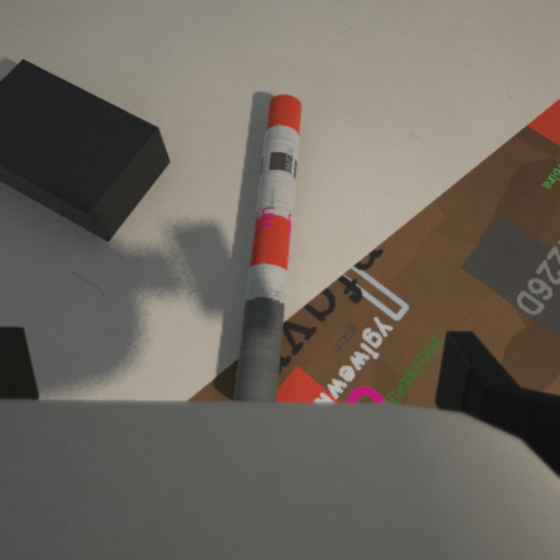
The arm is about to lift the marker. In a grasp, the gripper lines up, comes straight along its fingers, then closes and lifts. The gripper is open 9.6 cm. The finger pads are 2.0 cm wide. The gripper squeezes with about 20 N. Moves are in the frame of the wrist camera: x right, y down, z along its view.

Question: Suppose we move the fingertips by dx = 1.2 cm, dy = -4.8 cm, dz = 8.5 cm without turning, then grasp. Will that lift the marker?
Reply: No.

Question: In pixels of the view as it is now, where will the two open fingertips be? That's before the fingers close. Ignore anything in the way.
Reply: [166, 210] and [403, 212]

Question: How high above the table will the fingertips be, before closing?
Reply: 2.2 cm
